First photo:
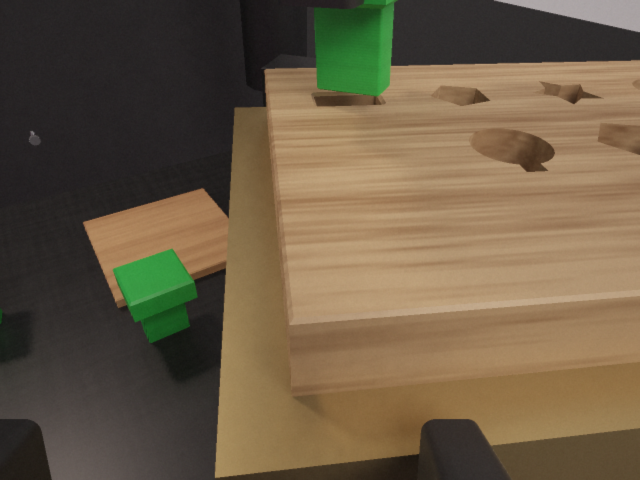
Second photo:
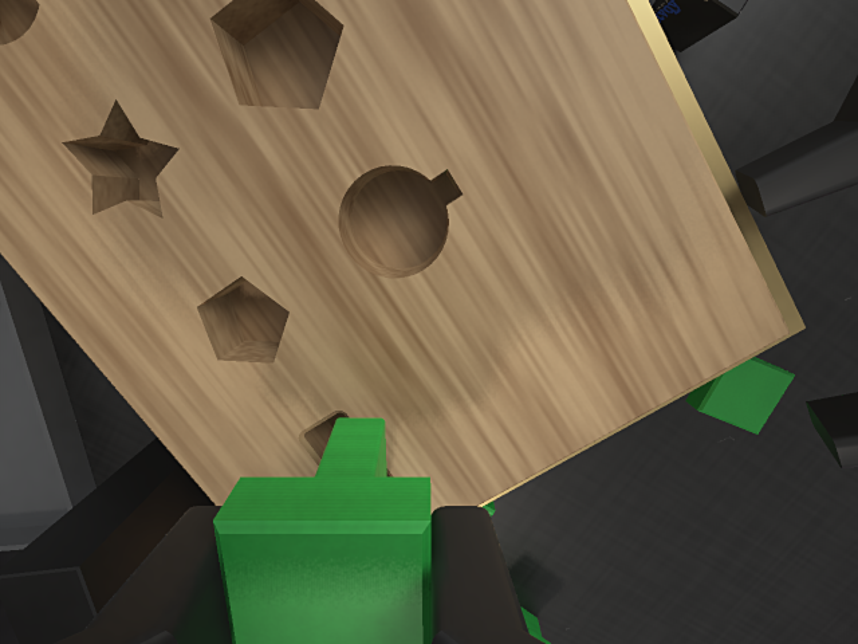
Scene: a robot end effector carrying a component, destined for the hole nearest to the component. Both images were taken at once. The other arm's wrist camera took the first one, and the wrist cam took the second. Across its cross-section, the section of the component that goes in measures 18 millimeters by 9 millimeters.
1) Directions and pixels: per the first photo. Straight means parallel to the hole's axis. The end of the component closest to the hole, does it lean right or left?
It leans right.

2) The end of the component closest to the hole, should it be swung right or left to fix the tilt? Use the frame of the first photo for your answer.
It should be swung left.

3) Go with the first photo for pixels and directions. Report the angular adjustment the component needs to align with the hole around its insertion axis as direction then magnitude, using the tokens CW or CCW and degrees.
CCW 33

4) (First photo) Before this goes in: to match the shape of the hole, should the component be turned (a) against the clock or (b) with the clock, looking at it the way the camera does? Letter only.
a

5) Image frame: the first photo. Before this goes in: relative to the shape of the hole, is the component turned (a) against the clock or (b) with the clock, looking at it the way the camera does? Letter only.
b

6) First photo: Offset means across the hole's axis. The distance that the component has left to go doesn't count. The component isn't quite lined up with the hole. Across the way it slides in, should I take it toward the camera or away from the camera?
away

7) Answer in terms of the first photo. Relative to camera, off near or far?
Near

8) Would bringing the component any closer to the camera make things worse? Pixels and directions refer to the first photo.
Yes

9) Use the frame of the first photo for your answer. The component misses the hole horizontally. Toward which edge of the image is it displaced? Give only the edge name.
right

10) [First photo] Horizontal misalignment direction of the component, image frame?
right
